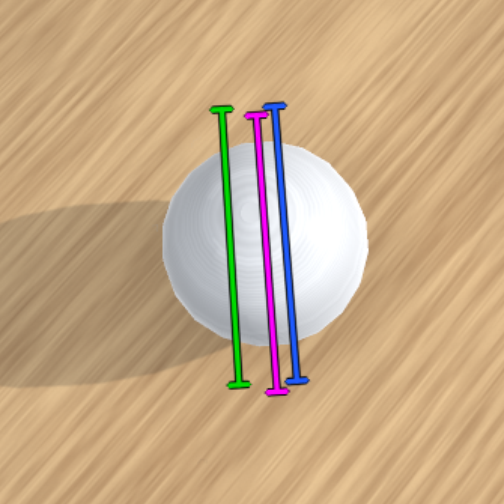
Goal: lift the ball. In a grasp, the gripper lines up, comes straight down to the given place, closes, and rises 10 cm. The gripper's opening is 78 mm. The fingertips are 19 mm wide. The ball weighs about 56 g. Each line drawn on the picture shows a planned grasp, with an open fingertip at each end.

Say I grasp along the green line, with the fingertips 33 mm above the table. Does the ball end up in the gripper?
Yes
